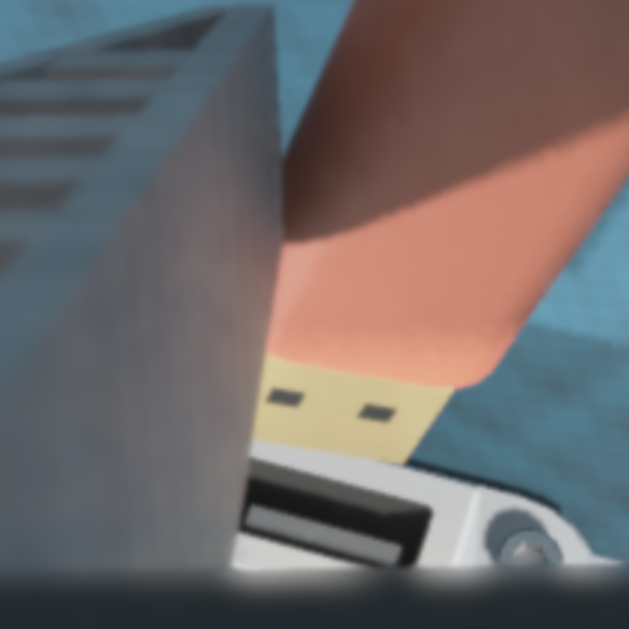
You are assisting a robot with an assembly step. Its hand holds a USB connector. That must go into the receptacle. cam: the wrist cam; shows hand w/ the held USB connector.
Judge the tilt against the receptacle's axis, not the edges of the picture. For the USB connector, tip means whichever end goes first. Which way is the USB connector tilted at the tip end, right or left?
Left
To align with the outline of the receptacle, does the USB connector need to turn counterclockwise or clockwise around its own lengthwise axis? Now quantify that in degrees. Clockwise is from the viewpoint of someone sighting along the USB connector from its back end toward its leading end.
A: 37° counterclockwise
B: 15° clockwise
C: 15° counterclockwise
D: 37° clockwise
B
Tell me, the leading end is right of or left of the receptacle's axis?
Left
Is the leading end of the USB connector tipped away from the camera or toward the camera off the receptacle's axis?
Away
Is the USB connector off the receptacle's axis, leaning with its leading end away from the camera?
Yes
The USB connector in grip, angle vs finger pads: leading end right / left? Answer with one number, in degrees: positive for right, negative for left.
-20
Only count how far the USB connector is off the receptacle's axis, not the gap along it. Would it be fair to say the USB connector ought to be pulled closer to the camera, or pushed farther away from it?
pulled
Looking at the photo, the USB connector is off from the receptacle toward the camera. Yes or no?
No
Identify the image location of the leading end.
(307, 415)
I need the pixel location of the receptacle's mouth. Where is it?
(326, 516)
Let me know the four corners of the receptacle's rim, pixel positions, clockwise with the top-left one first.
(244, 454), (436, 506), (412, 581), (215, 526)
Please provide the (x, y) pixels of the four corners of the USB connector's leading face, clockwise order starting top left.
(210, 364), (405, 398), (403, 466), (202, 434)
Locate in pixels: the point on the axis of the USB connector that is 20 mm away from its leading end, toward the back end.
(410, 236)
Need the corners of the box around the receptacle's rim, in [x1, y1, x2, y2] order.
[215, 454, 436, 581]
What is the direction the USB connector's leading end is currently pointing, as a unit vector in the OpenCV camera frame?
[-0.33, 0.59, 0.73]
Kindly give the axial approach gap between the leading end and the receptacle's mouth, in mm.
8.7
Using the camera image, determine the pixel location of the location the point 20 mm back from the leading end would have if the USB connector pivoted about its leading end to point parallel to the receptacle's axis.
(290, 219)
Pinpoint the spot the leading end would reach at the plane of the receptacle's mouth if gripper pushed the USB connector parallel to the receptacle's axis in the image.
(312, 484)
